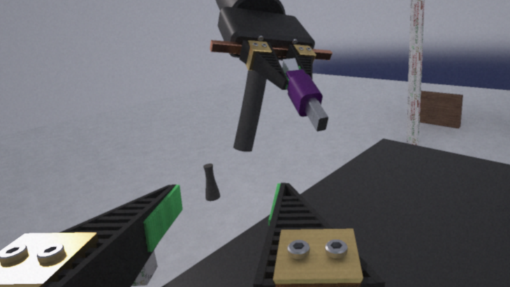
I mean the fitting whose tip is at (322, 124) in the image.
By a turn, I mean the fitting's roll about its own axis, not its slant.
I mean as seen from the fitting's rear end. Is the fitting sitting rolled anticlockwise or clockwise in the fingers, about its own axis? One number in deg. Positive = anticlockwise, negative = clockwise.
-11
